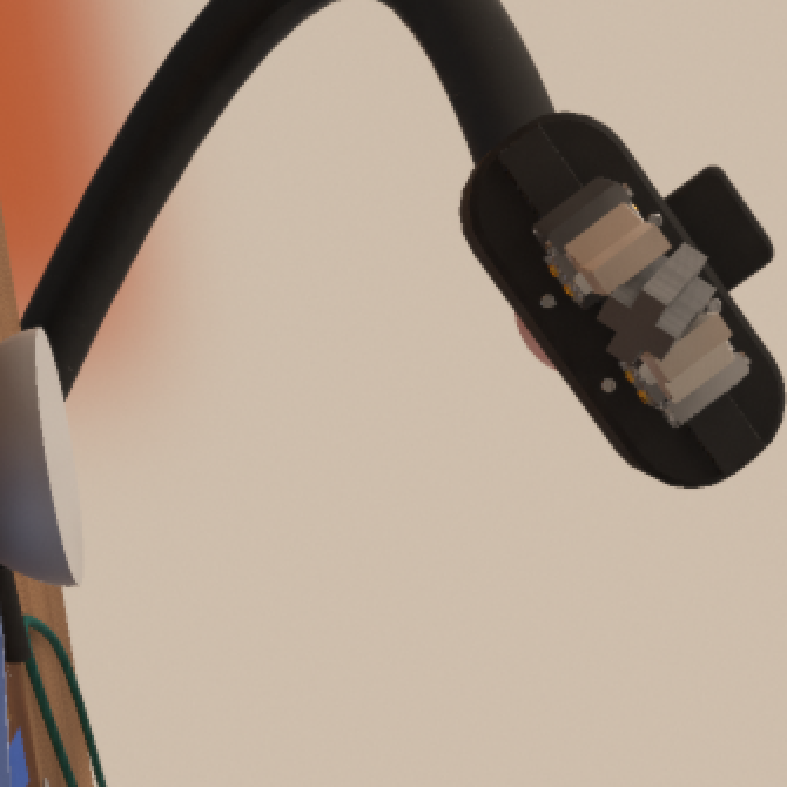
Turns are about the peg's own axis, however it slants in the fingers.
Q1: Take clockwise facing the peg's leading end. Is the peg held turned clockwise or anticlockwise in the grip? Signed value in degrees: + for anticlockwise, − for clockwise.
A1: 24
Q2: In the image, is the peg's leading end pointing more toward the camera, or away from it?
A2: Toward
